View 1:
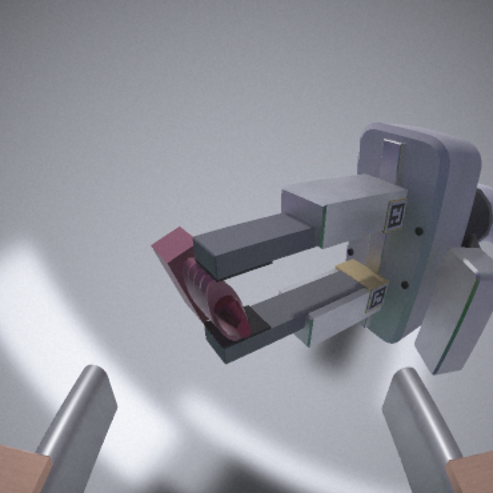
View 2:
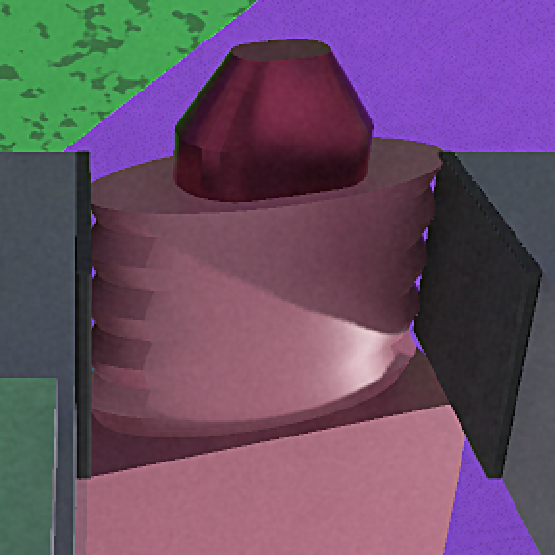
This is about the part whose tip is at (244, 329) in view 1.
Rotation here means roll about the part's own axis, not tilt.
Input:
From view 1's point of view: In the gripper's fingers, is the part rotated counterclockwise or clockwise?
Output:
counterclockwise
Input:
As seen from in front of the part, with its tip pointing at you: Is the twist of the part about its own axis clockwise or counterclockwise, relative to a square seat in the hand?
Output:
counterclockwise
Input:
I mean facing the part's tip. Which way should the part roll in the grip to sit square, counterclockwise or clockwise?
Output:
clockwise
